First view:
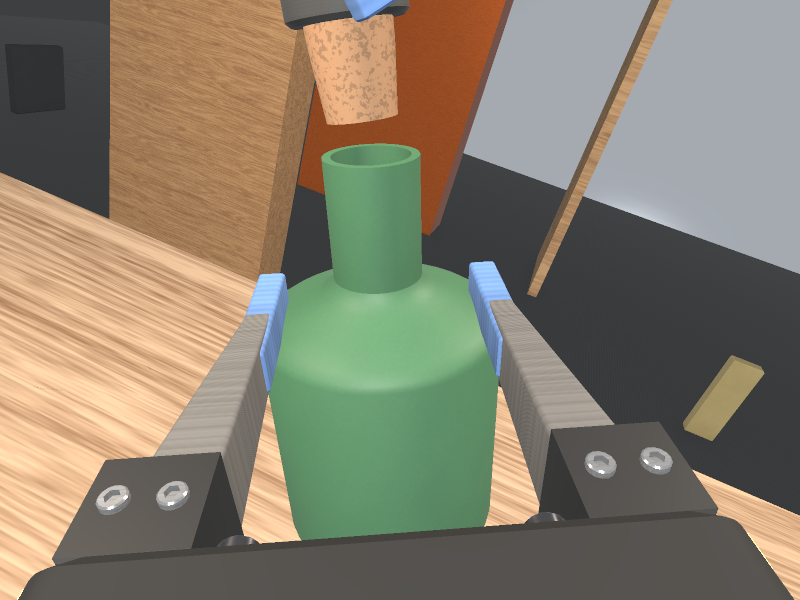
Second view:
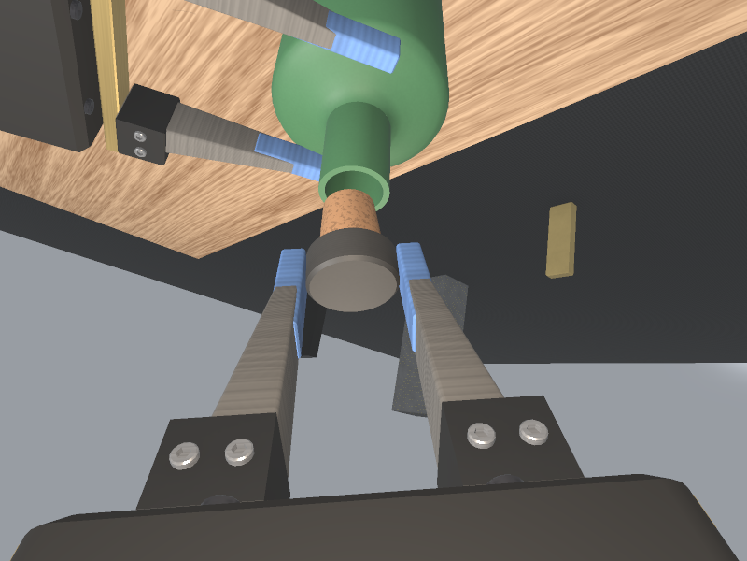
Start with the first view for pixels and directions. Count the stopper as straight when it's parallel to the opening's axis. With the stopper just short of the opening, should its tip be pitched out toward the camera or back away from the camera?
Back away from the camera

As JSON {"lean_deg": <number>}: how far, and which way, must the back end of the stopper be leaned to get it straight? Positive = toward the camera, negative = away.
{"lean_deg": 4}

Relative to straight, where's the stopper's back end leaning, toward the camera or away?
It's leaning away from the camera.

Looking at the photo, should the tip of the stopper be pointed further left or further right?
It should be pointed further left.

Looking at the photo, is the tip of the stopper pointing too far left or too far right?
It's pointing too far right.

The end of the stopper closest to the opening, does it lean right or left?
It leans right.

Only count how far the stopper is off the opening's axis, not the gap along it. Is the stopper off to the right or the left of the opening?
It's off to the left.

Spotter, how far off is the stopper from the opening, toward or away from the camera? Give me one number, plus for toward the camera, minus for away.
+1.7 mm

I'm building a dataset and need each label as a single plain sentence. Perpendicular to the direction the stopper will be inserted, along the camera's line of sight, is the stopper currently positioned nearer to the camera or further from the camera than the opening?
It is positioned nearer to the camera.

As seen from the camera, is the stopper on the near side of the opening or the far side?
near
